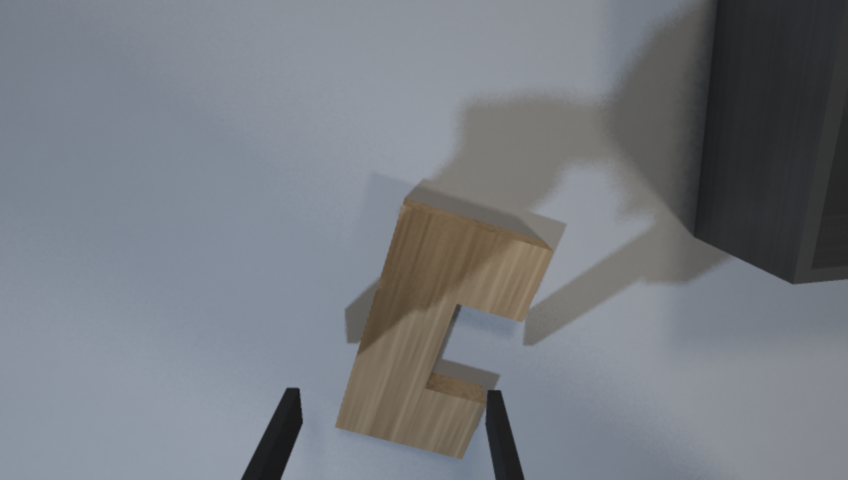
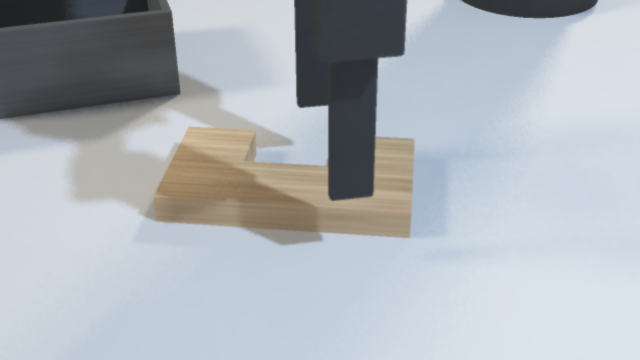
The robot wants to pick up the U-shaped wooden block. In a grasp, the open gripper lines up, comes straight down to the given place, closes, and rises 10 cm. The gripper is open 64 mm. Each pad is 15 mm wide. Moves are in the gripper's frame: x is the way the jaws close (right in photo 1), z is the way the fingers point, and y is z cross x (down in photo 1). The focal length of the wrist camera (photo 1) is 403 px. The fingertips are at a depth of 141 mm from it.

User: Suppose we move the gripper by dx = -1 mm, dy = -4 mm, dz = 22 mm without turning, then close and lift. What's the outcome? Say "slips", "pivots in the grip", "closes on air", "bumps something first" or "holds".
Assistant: holds
